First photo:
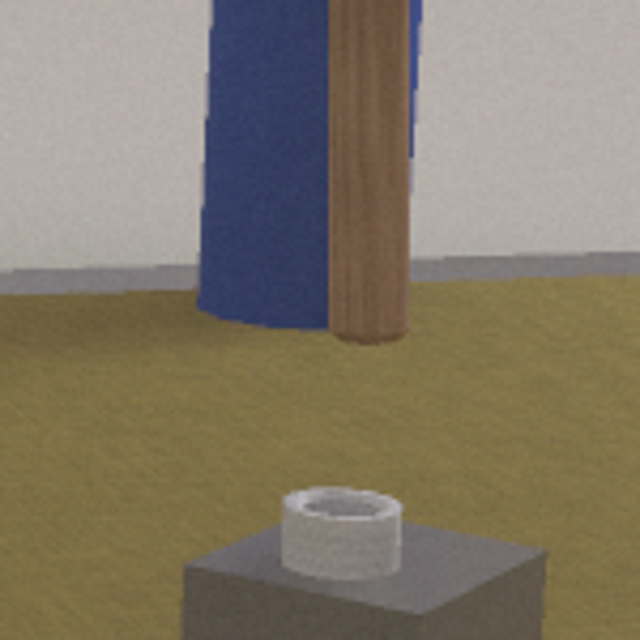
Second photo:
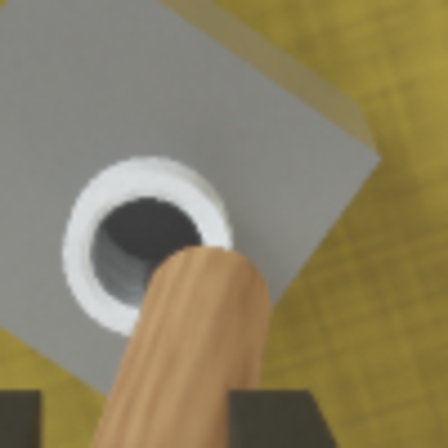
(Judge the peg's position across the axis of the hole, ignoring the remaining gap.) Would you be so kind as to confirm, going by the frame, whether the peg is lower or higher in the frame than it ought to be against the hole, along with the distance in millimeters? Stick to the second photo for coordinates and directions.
Higher, 1.7 mm

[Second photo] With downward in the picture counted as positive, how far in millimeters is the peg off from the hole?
-1.7 mm

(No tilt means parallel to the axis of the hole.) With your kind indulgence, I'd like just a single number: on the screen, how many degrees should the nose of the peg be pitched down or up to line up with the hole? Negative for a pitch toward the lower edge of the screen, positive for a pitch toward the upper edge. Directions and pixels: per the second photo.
-2.9°

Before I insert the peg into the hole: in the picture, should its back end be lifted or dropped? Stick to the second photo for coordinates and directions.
Lifted

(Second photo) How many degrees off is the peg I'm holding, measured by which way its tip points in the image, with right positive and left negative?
4.2°

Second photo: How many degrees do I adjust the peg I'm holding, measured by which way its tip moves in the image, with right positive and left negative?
-4.2°

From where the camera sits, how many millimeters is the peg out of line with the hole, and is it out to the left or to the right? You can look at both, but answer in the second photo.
6.7 mm, to the right

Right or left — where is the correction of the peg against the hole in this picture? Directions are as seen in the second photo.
Left
